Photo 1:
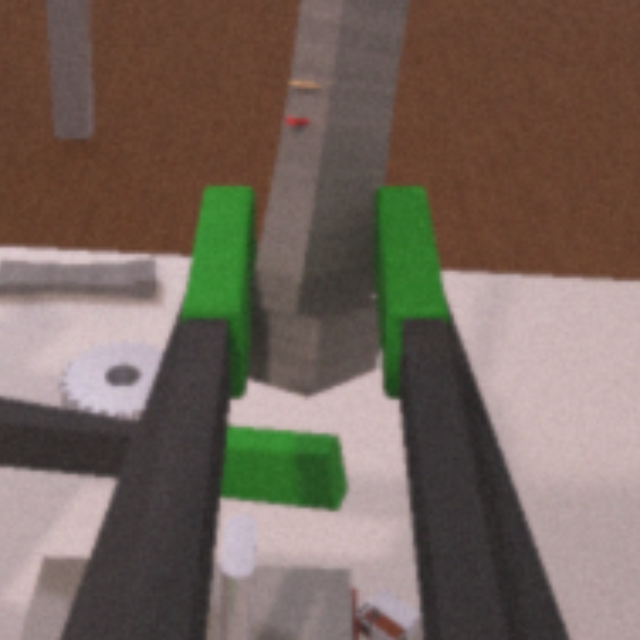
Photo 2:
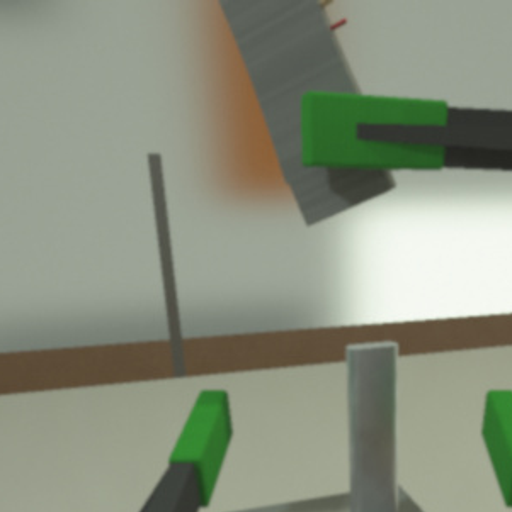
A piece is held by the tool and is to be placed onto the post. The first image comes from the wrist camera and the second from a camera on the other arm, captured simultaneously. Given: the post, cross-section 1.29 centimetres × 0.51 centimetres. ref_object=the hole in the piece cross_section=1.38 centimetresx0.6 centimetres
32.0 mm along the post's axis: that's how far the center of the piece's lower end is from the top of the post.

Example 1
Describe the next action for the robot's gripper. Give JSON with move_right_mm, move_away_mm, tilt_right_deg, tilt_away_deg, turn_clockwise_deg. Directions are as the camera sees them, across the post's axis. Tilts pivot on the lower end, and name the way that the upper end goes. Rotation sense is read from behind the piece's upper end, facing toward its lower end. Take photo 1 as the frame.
{"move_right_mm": -8.1, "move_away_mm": -1.5, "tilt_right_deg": -5, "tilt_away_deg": -21, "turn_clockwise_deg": -31}
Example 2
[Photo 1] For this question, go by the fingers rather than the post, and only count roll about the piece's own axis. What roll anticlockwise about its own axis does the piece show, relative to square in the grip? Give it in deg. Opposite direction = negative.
-29
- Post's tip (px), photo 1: [239, 544]
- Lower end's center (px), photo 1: [304, 371]
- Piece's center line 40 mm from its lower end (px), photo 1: [345, 86]
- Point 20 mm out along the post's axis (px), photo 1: [243, 443]
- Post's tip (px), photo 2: [371, 345]
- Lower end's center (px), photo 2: [352, 206]
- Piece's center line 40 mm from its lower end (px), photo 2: [280, 25]
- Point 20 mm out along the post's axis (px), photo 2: [370, 260]
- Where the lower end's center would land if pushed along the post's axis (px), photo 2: [355, 339]
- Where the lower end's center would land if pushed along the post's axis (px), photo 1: [292, 539]
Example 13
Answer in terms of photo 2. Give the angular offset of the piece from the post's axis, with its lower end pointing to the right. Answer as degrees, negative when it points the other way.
21
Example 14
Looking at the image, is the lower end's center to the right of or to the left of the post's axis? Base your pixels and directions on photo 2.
Left
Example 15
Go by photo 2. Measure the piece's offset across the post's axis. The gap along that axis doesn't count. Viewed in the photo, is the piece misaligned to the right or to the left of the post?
Left
